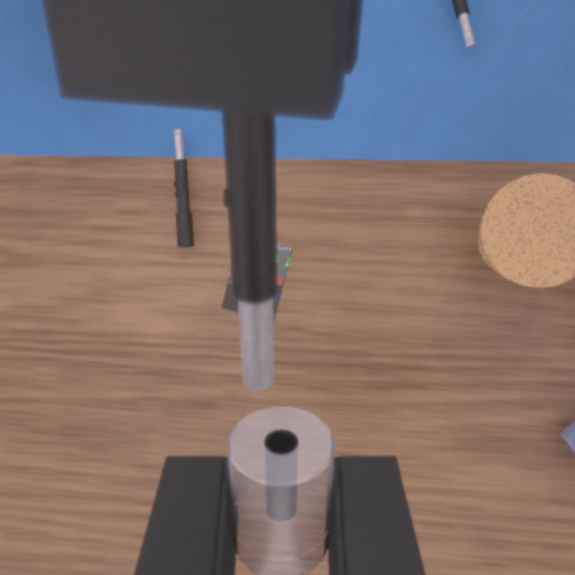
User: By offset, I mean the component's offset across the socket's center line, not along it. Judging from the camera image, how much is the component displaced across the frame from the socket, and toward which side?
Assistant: 3.2 mm toward the left

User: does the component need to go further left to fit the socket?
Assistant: no

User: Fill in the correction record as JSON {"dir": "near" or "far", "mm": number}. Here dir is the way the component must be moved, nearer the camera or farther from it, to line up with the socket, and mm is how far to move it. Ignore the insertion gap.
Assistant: {"dir": "near", "mm": 0.9}
